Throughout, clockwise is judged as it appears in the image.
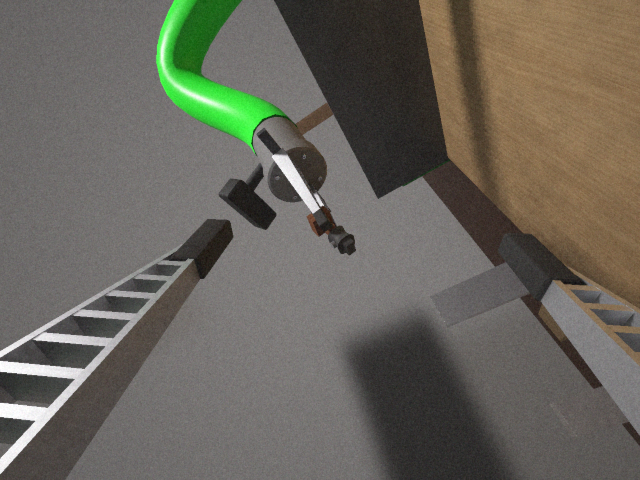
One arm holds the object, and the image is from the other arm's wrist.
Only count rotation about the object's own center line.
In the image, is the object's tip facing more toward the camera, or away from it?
toward
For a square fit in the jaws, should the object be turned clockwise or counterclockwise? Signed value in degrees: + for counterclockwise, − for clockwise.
+15.3
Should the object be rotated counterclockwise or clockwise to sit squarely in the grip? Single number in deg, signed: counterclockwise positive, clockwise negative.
+15.3
